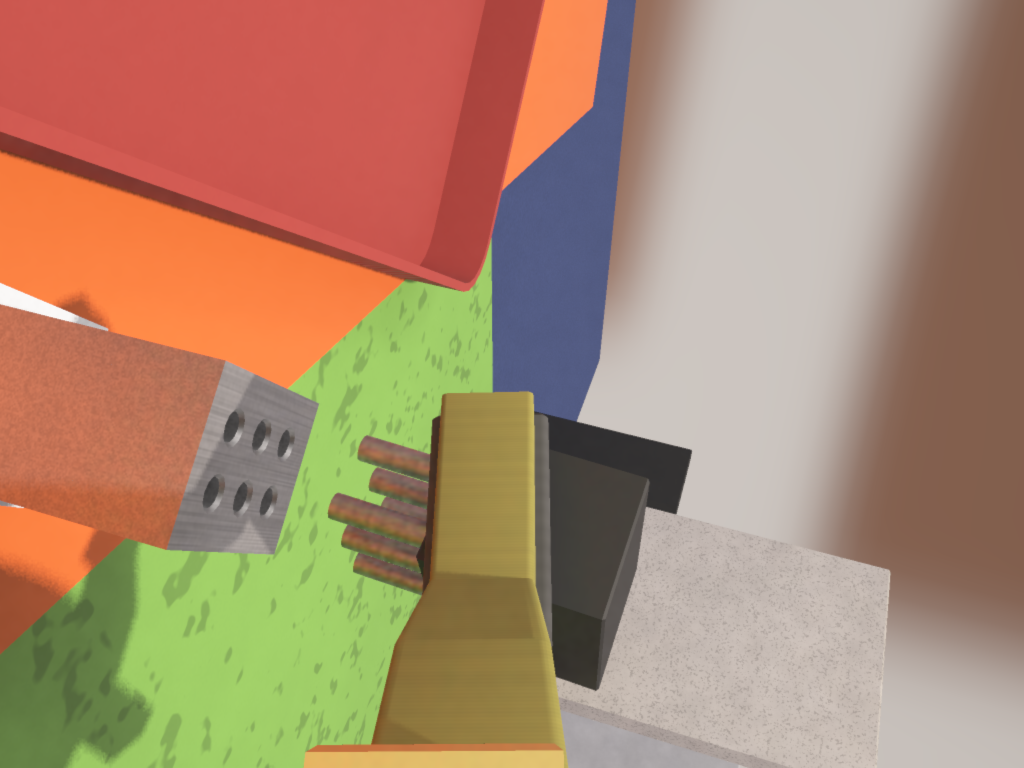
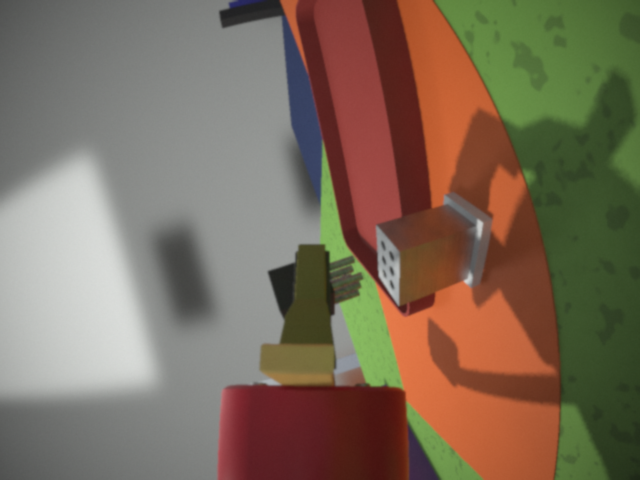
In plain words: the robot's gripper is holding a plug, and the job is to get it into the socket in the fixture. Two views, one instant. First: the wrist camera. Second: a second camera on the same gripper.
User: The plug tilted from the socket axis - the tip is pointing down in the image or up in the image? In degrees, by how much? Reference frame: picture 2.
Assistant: 2° up
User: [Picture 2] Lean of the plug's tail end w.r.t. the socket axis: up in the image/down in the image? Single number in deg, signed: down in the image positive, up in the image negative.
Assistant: 2
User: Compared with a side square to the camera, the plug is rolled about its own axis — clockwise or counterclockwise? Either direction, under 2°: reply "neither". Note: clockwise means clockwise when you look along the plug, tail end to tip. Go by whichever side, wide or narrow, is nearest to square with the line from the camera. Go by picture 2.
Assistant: counterclockwise
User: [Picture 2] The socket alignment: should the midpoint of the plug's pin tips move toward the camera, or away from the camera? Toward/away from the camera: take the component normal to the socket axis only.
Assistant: away
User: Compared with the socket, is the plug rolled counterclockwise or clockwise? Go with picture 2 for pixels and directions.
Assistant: clockwise
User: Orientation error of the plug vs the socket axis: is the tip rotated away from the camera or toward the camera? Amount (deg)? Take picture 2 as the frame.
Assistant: 1° away
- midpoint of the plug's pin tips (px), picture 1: (360, 506)
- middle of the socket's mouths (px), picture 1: (252, 467)
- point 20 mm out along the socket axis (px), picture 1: (400, 507)
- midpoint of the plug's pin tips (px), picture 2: (356, 276)
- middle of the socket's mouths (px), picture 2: (387, 265)
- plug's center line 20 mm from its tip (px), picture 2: (310, 292)
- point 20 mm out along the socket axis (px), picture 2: (344, 279)
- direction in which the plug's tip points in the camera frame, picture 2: [0.94, -0.30, 0.15]
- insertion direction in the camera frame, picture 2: [0.95, -0.27, 0.12]
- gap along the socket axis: 14.9 mm
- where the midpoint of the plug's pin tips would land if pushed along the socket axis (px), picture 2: (388, 265)
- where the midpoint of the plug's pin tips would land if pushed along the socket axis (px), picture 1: (252, 476)
